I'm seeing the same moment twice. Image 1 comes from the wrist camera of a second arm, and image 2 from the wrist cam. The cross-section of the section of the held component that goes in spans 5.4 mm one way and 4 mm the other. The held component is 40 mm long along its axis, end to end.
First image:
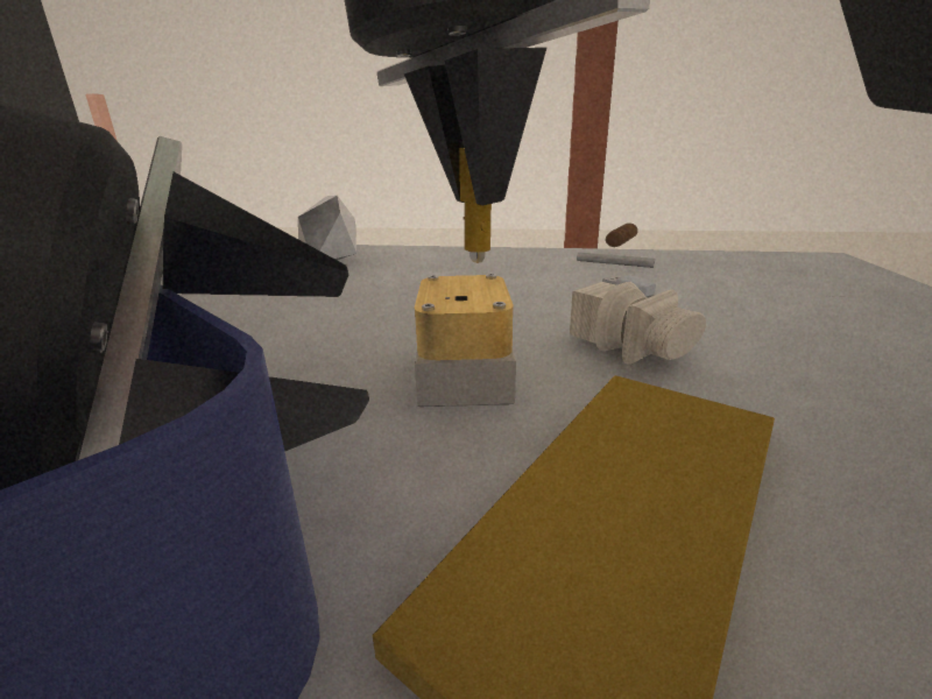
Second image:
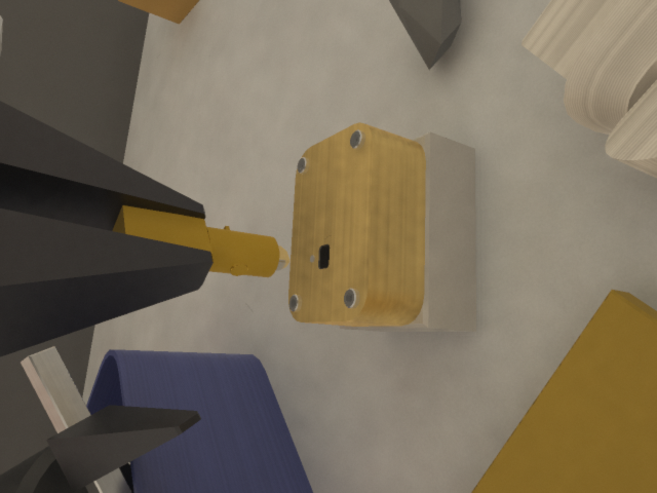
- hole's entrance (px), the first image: (461, 298)
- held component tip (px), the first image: (477, 261)
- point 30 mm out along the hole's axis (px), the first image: (459, 221)
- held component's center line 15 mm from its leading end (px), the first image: (477, 221)
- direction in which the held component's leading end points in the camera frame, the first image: [0.01, 0.91, 0.41]
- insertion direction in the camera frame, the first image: [0.03, 0.92, 0.39]
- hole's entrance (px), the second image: (323, 256)
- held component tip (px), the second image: (286, 259)
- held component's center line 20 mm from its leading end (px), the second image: (210, 249)
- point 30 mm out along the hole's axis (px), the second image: (221, 240)
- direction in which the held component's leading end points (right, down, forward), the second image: [0.81, 0.12, 0.57]
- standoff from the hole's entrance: 15 mm
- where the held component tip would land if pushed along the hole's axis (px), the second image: (337, 266)
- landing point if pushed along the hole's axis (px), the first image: (477, 300)

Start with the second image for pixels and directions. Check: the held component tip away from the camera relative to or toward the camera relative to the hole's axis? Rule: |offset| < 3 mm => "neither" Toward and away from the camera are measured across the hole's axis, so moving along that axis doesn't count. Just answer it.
toward

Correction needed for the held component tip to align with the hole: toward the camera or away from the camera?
away

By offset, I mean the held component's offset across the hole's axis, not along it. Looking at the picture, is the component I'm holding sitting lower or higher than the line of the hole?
lower

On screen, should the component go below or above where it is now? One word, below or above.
above

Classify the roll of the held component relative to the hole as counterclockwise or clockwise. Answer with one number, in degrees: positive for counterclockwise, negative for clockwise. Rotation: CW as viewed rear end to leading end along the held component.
33

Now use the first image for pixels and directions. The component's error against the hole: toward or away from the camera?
Toward

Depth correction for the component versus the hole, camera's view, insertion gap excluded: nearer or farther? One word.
farther

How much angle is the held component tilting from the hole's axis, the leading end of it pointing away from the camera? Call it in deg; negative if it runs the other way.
1
